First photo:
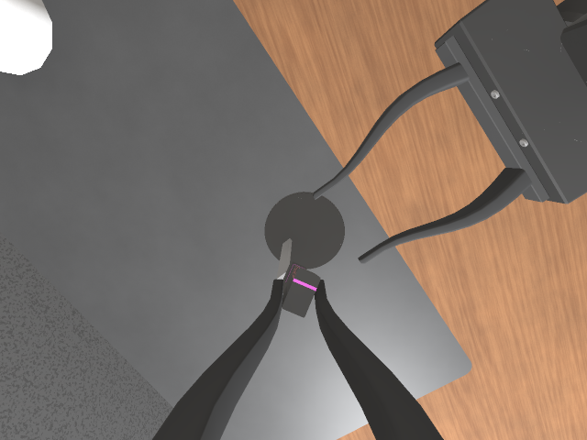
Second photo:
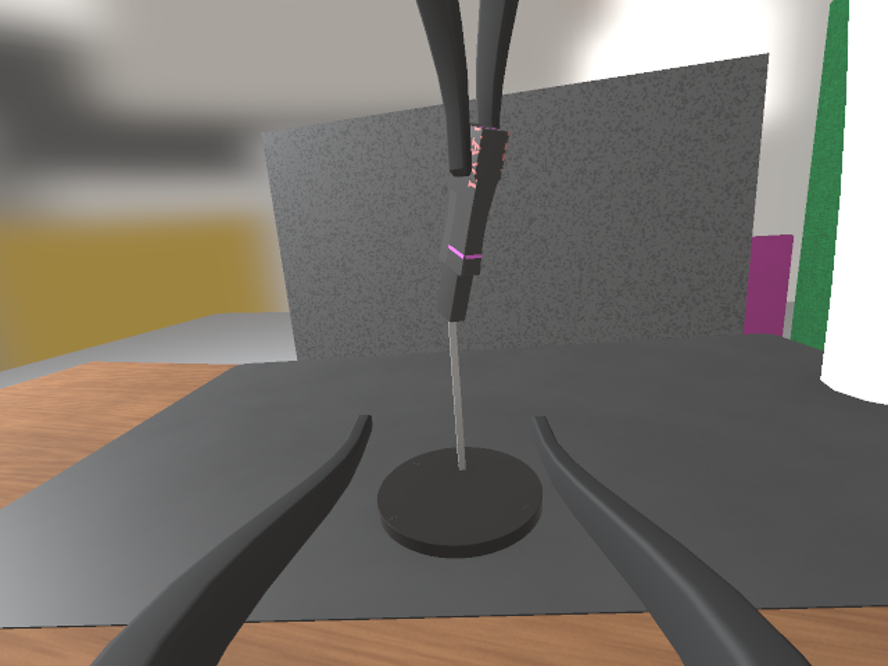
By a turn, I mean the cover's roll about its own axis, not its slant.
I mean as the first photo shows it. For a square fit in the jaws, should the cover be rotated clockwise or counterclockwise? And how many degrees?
counterclockwise, 23°
